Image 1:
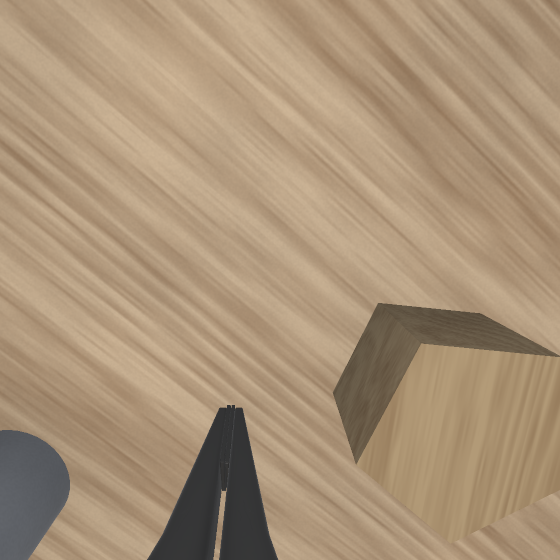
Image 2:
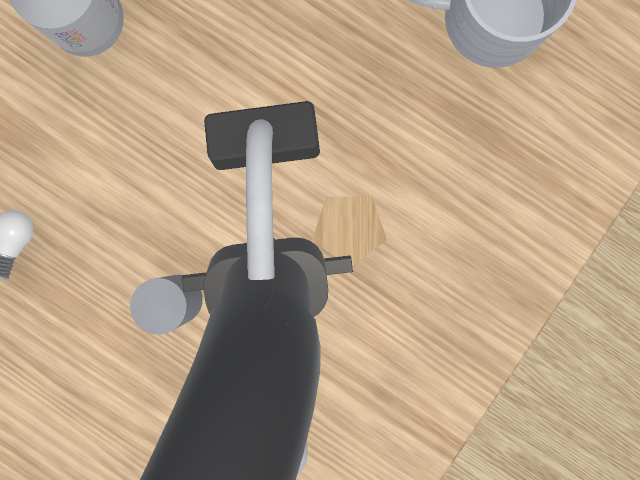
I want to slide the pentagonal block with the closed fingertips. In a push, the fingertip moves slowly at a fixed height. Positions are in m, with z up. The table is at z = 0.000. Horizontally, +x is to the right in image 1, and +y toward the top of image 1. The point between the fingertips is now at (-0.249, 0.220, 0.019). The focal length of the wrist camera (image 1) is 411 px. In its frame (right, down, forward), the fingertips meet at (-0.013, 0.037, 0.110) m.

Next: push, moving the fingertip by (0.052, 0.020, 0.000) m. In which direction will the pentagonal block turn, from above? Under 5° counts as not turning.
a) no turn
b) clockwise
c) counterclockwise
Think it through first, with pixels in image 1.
The push goes from (231, 418) to (431, 345).
In image 1, it goes mostly right.
The center of mass is at (440, 403).
The push's line passes above the center of mass.
Pushing right, above the center of mass, turns it clockwise.
Answer: b
